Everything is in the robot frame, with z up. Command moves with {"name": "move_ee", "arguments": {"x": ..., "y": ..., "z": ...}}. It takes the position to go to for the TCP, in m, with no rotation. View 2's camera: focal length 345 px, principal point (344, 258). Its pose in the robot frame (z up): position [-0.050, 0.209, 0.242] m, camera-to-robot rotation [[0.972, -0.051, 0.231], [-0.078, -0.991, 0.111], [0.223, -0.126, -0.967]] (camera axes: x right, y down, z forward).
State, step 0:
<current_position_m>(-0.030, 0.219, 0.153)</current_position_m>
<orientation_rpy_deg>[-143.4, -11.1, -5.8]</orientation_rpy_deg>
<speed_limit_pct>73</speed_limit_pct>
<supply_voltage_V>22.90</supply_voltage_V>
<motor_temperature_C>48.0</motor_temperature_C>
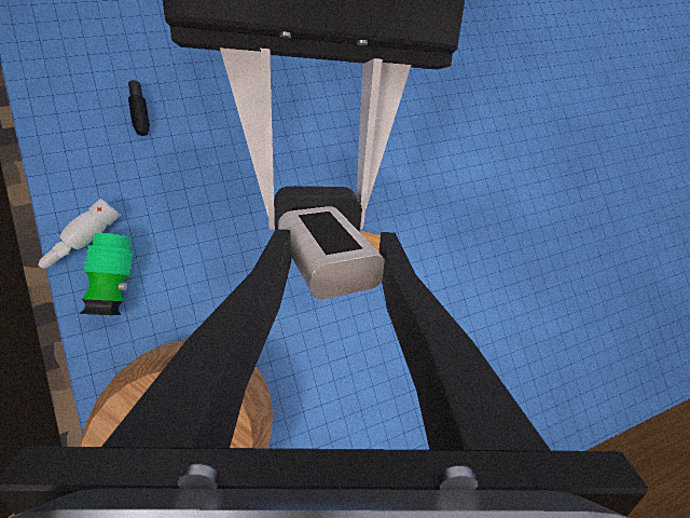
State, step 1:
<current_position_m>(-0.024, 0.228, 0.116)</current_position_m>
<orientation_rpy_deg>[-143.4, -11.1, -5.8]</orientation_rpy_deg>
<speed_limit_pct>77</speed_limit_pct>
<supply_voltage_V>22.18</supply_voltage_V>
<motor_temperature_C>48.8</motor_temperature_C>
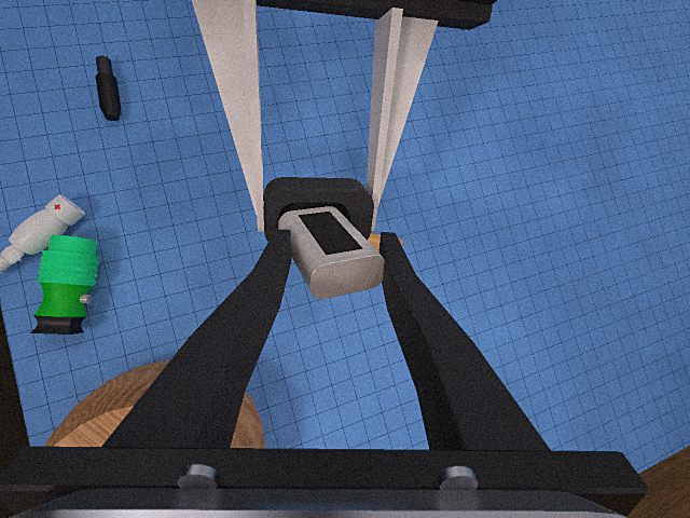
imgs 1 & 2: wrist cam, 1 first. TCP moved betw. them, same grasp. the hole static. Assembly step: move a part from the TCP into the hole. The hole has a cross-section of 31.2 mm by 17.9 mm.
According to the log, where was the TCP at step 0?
(-0.030, 0.219, 0.153)
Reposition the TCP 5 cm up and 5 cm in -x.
{"name": "move_ee", "arguments": {"x": -0.074, "y": 0.228, "z": 0.166}}
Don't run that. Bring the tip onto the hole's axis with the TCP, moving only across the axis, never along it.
{"name": "move_ee", "arguments": {"x": -0.022, "y": 0.228, "z": 0.116}}
